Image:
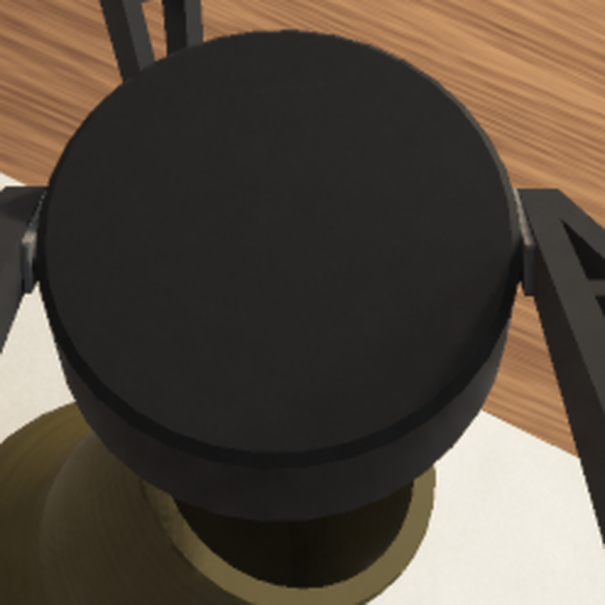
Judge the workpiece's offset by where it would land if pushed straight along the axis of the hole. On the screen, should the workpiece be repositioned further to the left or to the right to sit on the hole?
It should be repositioned further to the right.

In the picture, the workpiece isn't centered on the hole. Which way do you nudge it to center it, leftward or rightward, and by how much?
Rightward, 5.6 mm

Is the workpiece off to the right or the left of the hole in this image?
The left

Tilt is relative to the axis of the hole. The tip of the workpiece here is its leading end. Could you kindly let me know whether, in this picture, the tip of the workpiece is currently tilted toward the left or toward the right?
The tip is tilted toward the right.

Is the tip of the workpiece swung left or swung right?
It's swung right.
